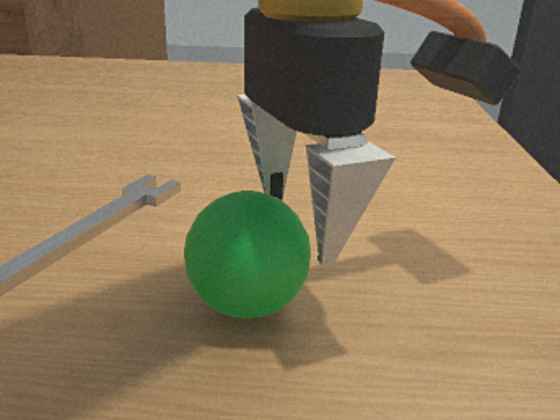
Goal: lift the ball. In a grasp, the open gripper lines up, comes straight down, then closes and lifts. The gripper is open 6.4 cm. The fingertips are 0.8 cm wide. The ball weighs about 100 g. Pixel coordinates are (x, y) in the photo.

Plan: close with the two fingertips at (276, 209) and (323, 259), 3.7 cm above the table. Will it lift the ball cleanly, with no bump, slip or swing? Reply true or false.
false
